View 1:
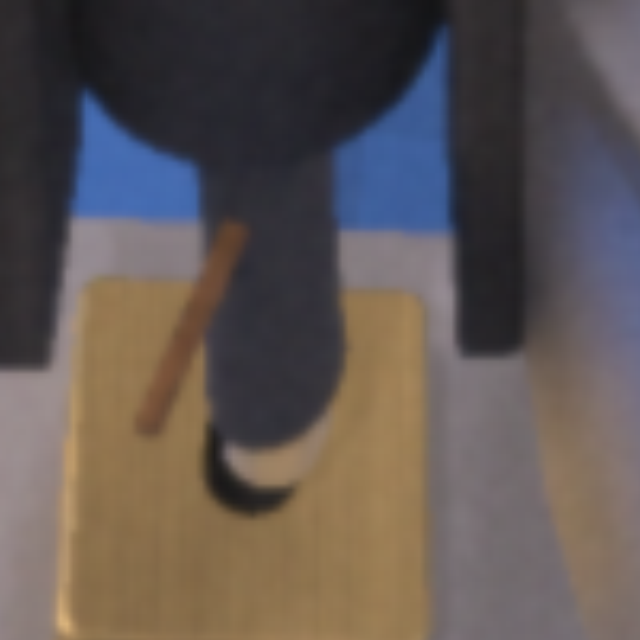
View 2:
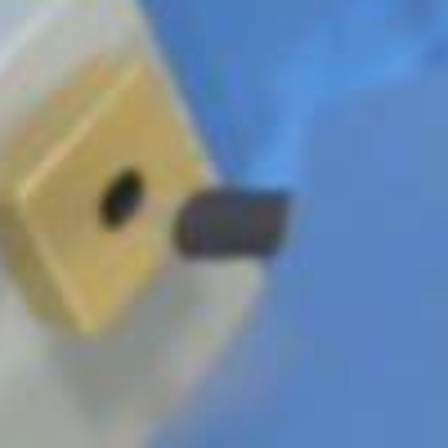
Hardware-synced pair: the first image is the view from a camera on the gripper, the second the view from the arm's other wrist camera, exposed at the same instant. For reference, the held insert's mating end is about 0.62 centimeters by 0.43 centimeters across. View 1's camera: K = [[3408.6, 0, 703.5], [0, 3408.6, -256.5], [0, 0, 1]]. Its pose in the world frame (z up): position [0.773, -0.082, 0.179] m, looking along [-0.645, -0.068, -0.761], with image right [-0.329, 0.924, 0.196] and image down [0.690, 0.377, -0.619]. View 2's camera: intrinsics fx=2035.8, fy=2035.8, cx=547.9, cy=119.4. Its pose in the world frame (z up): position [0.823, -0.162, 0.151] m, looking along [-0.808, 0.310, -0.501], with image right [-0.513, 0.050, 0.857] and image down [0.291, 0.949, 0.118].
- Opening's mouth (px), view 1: [251, 454]
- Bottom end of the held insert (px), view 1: [280, 432]
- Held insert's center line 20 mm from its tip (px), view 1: [268, 188]
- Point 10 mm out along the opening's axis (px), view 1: [272, 354]
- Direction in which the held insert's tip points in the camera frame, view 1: [-0.07, 0.67, 0.74]
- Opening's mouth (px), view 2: [121, 199]
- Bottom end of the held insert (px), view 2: [157, 222]
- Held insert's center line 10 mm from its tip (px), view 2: [244, 224]
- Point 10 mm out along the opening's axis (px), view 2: [209, 215]
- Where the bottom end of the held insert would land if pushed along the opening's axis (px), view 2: [118, 215]
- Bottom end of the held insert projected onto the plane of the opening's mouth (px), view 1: [270, 476]
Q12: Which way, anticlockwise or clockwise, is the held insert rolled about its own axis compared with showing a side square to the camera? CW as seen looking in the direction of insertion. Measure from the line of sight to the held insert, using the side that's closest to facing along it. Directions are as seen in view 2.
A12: Anticlockwise
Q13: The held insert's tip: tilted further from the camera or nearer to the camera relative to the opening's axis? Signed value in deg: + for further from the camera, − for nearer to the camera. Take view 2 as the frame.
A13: 3
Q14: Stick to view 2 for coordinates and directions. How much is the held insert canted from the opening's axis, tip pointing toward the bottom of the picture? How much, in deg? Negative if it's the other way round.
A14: 7
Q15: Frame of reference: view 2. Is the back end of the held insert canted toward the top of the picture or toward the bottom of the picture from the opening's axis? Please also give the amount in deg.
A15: 7 degrees up
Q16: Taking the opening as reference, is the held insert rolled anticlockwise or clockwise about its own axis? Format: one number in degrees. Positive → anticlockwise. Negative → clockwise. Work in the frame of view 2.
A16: -19
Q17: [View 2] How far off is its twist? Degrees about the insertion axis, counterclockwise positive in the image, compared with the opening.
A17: -19
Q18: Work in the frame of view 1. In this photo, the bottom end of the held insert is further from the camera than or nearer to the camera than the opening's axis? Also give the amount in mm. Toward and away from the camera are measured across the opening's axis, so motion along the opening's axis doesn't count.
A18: 1 mm nearer
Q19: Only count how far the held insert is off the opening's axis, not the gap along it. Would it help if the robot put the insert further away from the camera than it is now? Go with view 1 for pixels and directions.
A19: Yes
